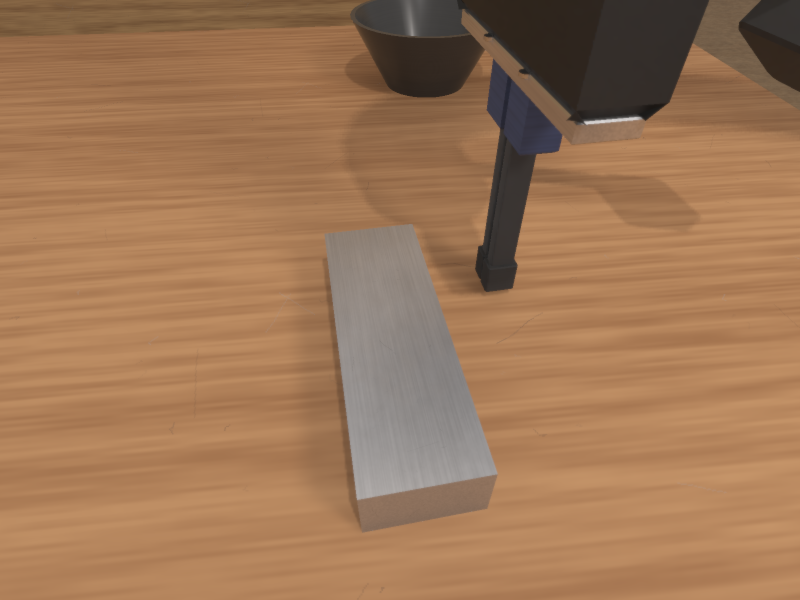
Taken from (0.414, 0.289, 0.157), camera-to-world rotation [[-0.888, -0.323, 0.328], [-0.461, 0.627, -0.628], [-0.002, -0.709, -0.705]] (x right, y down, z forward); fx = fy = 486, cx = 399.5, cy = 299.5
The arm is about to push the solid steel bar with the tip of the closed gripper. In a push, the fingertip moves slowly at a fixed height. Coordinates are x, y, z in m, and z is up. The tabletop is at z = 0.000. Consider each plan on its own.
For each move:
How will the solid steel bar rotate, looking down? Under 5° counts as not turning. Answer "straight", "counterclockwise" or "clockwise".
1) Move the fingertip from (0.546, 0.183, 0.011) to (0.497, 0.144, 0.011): clockwise
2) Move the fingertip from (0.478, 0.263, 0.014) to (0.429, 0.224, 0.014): counterclockwise
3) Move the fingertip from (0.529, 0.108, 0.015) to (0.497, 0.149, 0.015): straight
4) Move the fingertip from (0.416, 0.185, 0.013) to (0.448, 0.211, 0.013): clockwise
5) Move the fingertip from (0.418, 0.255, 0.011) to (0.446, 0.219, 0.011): straight
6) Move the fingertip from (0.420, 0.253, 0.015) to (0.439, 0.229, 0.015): straight
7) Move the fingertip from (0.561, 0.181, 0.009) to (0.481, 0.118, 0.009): clockwise
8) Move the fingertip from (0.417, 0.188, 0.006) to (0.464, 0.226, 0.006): clockwise
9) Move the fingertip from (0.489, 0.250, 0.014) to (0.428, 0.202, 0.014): counterclockwise
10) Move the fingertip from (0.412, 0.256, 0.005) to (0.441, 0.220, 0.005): straight
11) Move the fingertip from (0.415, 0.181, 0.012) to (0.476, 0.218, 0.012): clockwise
